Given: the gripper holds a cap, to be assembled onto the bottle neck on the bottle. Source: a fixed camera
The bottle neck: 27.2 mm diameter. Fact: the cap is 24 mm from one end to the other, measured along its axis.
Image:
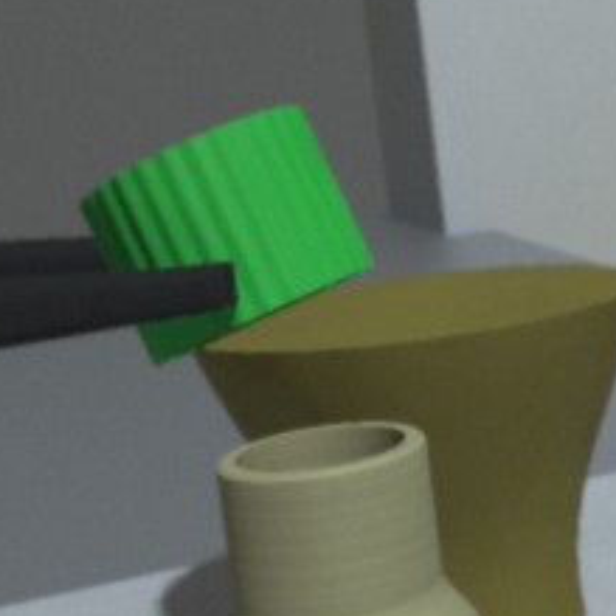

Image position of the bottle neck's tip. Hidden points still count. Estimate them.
[320, 447]
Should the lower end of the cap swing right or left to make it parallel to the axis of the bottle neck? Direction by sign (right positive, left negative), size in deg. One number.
-17
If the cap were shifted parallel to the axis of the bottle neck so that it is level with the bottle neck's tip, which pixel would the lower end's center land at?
[281, 426]
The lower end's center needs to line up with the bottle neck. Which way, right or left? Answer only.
right
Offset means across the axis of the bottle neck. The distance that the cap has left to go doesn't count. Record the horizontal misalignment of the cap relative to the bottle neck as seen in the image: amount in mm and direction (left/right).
4.9 mm left
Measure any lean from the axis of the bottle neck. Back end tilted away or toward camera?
away
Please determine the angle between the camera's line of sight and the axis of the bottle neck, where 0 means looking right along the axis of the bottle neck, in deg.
77°
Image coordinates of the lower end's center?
[266, 315]
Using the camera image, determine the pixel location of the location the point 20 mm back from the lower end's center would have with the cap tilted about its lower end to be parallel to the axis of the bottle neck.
[247, 173]
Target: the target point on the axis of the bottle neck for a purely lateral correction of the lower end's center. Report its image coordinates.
[305, 328]
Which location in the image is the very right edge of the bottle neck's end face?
[420, 432]
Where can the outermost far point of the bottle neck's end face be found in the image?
[317, 427]
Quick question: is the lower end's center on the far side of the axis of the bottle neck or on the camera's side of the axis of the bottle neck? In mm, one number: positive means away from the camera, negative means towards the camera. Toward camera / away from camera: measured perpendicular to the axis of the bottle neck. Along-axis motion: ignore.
17.2
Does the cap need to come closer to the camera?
Yes.
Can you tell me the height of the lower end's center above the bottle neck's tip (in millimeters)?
15.8 mm
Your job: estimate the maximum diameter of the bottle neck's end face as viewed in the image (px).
202 px
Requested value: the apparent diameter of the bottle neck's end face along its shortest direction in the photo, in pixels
45 px
